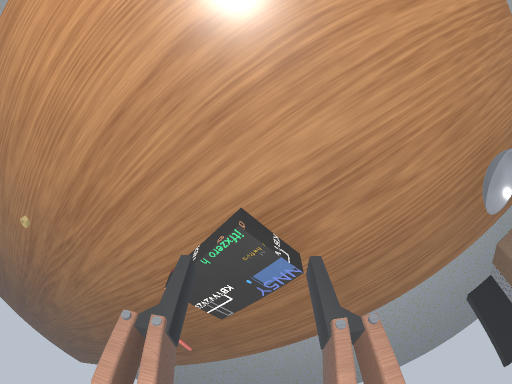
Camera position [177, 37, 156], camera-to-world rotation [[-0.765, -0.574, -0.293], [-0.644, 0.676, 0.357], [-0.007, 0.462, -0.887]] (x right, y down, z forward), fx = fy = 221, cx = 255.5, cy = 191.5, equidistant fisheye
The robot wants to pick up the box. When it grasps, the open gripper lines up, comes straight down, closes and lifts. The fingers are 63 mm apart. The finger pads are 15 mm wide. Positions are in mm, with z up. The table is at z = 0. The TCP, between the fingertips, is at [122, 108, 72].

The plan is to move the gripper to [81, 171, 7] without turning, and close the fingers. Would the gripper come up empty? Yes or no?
Yes

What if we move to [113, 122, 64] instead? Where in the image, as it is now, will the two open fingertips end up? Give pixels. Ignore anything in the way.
[198, 273] and [297, 274]

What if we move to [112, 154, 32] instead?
[187, 263] and [264, 266]

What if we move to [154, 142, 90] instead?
[115, 284] and [219, 298]

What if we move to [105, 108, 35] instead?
[226, 239] and [314, 238]

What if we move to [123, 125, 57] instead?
[185, 261] and [282, 263]

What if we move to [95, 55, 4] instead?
[282, 177] and [359, 178]

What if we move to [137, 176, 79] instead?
[132, 303] and [215, 315]

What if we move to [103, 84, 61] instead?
[247, 245] and [352, 242]
